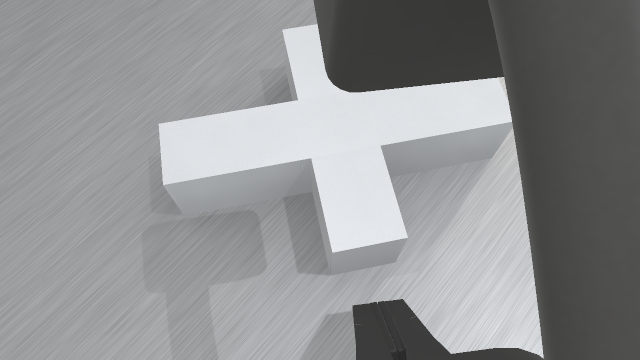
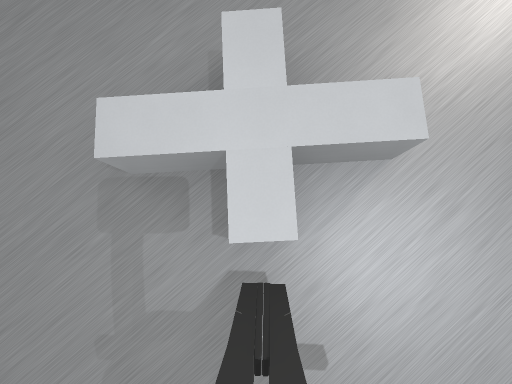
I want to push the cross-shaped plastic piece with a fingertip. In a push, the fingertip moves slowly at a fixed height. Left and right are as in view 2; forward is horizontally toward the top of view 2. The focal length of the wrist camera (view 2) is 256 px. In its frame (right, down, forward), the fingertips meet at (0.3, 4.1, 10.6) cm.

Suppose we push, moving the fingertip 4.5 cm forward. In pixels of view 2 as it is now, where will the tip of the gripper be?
(262, 183)

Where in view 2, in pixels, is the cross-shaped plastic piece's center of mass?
(257, 131)

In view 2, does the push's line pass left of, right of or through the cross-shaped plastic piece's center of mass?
Through it

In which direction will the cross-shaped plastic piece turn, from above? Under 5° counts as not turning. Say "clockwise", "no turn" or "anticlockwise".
no turn
